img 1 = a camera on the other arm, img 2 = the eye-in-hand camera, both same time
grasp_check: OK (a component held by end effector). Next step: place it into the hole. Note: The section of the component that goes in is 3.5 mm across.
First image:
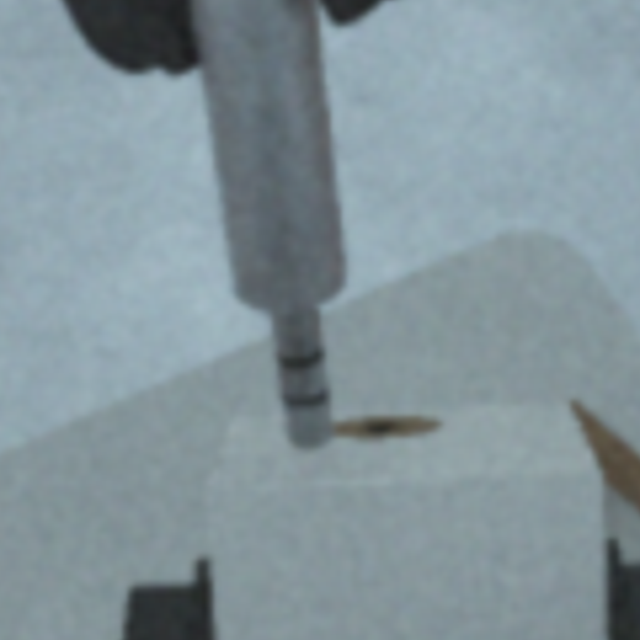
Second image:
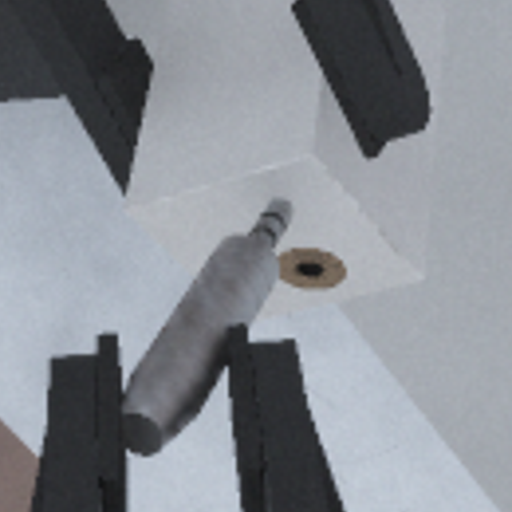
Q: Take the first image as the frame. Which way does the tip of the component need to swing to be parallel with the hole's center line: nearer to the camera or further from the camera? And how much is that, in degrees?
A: Nearer, 25.4°

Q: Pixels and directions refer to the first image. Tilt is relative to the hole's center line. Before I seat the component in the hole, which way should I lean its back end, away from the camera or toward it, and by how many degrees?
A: Away from the camera, by 25.4 degrees.
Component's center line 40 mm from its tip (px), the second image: (168, 388)
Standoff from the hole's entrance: 2.0 mm
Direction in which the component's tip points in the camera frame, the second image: [0.30, -0.50, 0.81]
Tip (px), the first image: (311, 441)
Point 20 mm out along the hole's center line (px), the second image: (293, 399)
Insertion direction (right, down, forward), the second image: [0.12, -0.82, 0.56]

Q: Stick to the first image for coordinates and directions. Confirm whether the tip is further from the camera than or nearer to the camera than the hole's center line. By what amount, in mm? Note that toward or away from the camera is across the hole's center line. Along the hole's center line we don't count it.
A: Nearer, 14.7 mm

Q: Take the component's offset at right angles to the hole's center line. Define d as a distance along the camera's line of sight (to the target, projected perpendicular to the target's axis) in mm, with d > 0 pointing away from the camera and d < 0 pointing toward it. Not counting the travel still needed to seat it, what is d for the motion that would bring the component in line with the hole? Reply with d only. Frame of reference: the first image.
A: 14.7
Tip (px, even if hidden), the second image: (281, 208)
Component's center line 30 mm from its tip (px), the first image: (263, 76)
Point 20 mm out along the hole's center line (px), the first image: (371, 180)
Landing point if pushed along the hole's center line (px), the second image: (283, 196)
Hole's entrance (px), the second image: (309, 269)
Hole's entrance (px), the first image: (382, 427)

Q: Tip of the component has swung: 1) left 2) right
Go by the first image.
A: 2

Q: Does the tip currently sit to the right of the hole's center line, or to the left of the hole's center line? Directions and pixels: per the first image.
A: Left

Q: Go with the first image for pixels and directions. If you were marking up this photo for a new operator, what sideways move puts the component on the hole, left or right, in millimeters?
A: Right, 5.6 mm
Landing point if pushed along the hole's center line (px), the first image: (312, 467)

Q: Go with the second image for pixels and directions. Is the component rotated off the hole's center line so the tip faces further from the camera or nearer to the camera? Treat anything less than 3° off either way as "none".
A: Further

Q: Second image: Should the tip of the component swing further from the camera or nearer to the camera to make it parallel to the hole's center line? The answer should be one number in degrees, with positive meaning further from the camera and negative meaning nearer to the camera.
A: -22.5

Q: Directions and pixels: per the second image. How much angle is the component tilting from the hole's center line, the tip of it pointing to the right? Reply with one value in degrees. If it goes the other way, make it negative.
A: 12.6

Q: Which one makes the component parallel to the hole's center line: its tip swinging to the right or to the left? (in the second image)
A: Left

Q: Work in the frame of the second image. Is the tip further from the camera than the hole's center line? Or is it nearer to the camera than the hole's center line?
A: Nearer

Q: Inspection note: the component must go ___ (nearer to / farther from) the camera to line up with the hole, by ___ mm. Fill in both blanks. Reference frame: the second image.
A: Farther from, 15.1 mm
